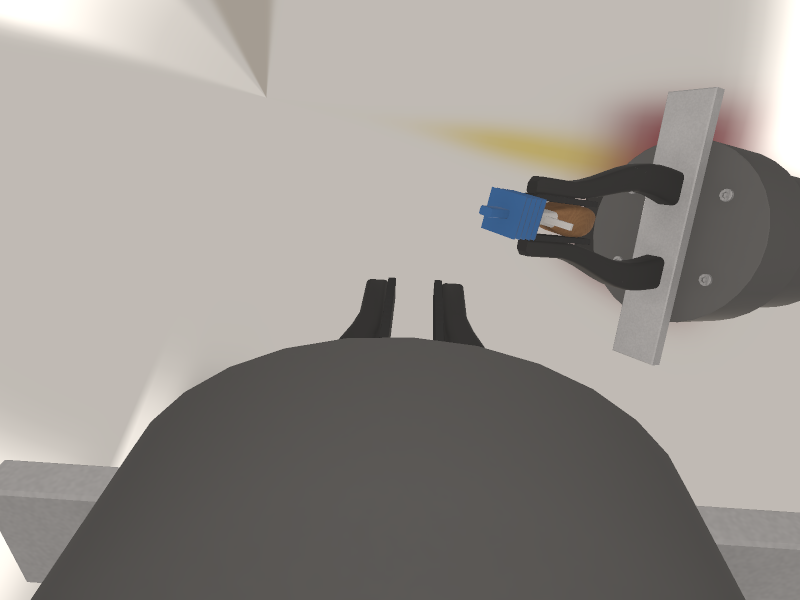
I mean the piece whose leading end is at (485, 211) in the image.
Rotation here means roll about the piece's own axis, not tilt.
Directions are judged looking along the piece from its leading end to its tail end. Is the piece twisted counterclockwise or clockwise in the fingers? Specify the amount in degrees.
8° clockwise
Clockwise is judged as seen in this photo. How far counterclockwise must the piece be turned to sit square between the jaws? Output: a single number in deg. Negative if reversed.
8
